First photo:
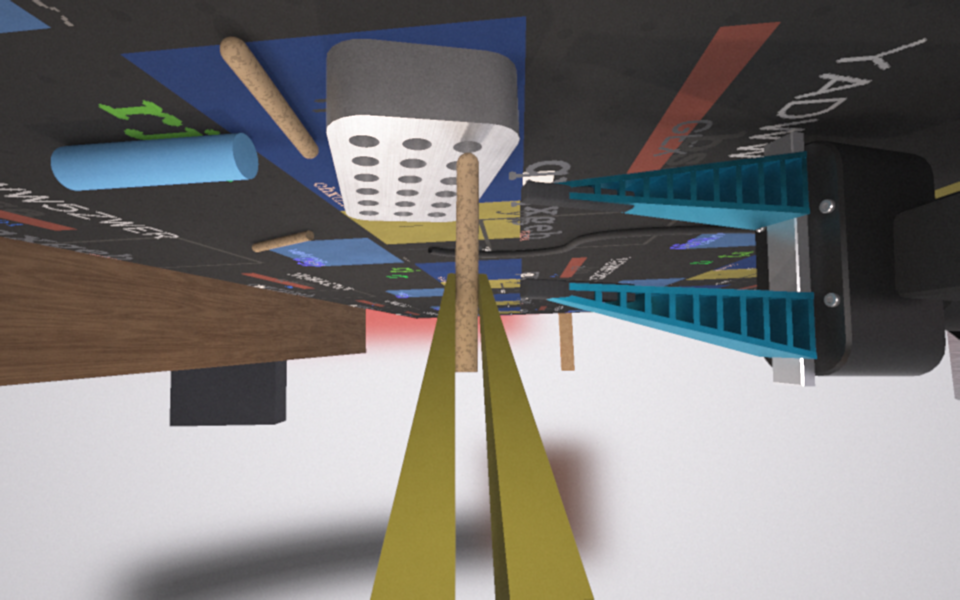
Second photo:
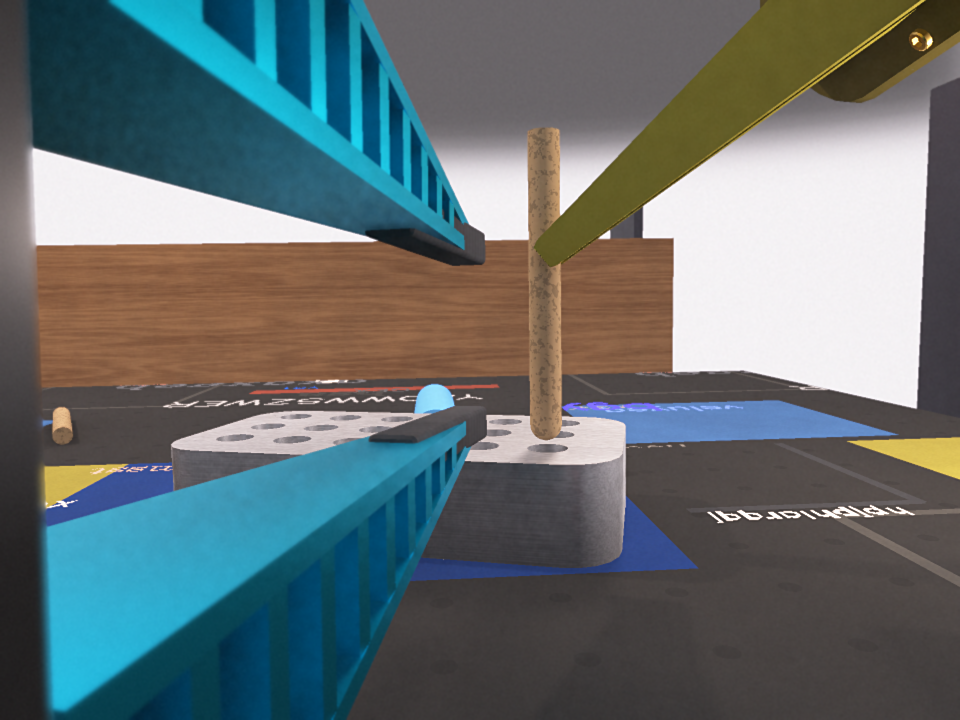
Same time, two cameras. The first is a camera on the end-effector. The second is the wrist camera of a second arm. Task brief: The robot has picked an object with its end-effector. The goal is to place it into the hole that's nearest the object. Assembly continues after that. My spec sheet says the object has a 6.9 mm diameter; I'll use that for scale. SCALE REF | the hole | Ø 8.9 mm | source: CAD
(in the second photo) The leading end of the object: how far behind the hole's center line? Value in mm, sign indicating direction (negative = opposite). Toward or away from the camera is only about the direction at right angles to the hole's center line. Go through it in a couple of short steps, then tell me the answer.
The second photo: leading end at (546, 439), hole at (547, 448)
The first photo: leading end at (468, 153), hole at (467, 147)
Let g be the gap along the axis, d the offset away from the second photo's camera, and s the offset to the right in the second photo
s ≈ -0.3 mm
In the second photo it looks 1.8 mm out along the axis: 0.98 g + 0.21 d = 1.8
In the first photo it looks 0.1 mm across the axis (right is positive): -1.0 d + 0.07 s = 0.1
Solving: g = 1.9 mm, d = -0.1 mm
Final answer: -0.1

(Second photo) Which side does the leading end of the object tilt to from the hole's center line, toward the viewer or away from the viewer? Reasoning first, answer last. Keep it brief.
Leading end at (546, 439)
50 mm back along its center line: (544, 208)
If it were straight, that would be at (544, 207)
The difference has a component of 1.2 px away from the viewer
At about 0.62 px/mm, that's 1.2 / 0.62 = 1.9 mm
Its tail end leans asin(1.9 / 50) = 2° that way, so its leading end points toward the viewer
Final answer: toward

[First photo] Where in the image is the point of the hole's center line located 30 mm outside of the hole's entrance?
(470, 243)

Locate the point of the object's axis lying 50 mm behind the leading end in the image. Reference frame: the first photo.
(466, 316)

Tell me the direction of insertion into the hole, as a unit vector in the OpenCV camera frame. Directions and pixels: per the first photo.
[-0.03, -1.00, 0.09]

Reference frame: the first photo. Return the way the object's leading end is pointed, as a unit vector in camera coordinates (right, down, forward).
[0.01, -1.00, 0.09]

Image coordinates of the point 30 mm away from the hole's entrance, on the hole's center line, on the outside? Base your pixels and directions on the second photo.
(546, 310)

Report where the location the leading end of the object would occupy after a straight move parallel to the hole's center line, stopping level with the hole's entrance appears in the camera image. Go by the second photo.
(546, 448)

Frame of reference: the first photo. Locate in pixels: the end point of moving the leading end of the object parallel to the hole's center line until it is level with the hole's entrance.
(467, 147)

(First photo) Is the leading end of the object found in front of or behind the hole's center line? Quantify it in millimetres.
behind, 0.3 mm
